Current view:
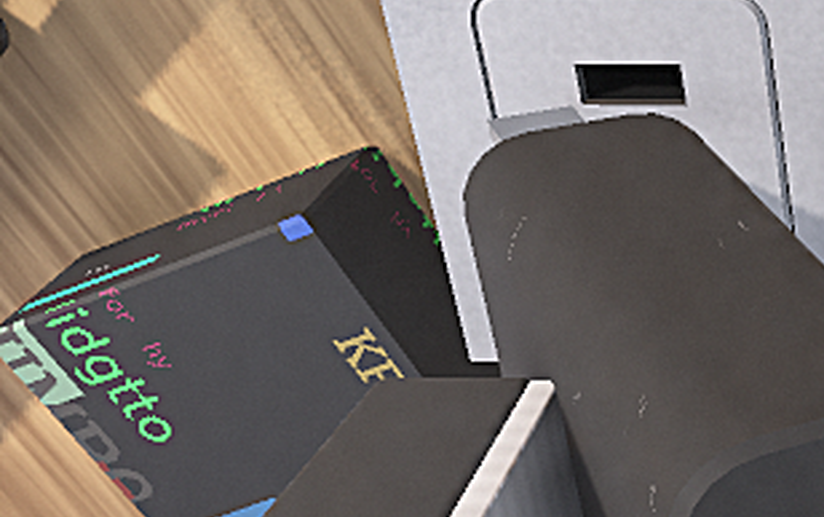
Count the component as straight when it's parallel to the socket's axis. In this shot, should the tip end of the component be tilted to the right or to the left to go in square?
It should be tilted to the right.
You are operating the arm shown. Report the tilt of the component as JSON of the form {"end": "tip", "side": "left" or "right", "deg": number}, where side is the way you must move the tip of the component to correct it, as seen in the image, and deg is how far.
{"end": "tip", "side": "right", "deg": 30}
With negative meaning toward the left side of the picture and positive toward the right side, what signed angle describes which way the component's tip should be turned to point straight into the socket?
+30°
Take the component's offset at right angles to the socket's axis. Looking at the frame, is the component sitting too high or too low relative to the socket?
Too low
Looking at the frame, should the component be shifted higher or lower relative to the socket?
Higher
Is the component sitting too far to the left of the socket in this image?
Yes
